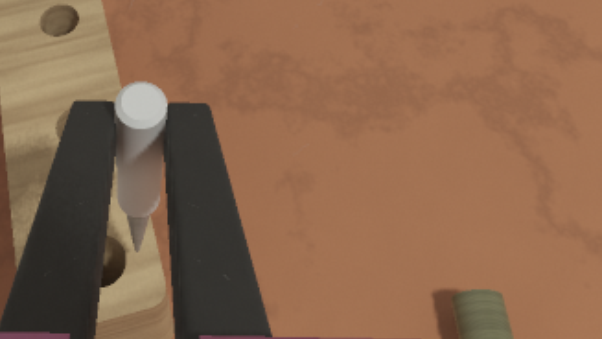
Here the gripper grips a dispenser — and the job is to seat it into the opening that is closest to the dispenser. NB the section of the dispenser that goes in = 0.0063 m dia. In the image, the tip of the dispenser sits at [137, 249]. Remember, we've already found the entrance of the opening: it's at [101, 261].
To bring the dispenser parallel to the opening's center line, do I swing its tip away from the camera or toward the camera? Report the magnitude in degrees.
toward, 4°
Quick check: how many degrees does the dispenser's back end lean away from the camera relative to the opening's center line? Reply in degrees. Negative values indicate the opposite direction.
-4
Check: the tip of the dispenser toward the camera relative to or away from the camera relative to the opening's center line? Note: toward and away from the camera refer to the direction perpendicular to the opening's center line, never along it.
toward
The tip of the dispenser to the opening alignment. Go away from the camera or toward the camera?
away
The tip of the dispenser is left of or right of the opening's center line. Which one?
right
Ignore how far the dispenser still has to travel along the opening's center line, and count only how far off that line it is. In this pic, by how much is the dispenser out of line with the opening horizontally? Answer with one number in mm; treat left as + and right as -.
-8.6 mm
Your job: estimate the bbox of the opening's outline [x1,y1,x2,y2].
[76, 235, 126, 287]
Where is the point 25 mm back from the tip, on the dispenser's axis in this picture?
[138, 205]
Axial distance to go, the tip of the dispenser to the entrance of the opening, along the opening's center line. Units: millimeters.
8.5 mm
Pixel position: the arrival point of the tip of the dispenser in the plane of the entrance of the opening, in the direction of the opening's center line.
[140, 263]
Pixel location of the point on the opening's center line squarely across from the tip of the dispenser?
[96, 246]
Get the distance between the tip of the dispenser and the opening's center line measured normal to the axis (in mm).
9.4 mm
